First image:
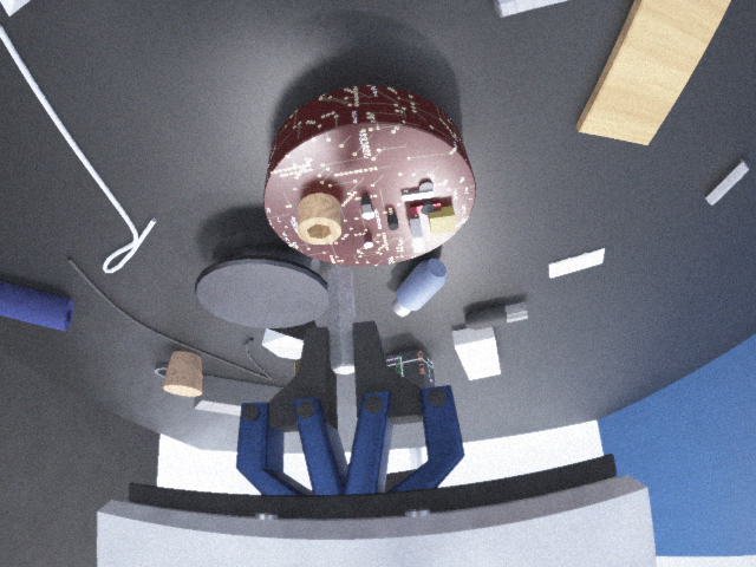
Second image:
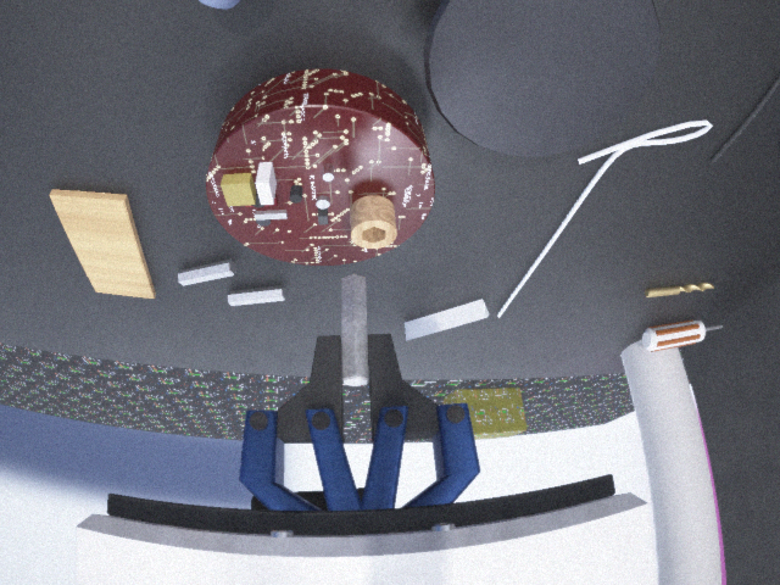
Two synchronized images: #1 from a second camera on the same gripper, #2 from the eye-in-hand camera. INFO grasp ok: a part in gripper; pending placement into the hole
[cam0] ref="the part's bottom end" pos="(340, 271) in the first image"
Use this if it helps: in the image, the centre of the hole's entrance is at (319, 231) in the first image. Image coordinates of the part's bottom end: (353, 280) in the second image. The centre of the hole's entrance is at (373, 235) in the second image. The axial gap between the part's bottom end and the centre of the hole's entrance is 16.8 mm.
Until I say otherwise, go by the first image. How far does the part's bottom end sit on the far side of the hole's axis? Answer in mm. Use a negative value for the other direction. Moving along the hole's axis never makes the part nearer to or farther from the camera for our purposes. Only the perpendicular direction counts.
-2

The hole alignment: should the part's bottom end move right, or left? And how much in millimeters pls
7 mm left

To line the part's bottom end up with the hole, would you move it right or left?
Left

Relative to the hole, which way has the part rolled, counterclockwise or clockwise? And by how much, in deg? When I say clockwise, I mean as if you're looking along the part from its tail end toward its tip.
0°

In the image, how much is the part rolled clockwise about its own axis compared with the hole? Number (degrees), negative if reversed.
0

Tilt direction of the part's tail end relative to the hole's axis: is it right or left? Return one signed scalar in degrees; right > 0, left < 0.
1

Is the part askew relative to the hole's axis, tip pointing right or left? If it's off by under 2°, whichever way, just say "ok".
ok
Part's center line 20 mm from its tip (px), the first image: (343, 330)
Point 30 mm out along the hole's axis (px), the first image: (318, 312)
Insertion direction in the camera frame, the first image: [-0.06, -0.85, 0.53]
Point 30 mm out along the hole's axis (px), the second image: (379, 318)
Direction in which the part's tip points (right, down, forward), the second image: [-0.04, -0.85, 0.53]
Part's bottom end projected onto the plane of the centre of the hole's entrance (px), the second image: (352, 236)
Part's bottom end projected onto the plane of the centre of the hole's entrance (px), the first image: (339, 228)

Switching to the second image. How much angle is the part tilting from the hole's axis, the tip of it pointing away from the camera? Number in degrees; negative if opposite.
0
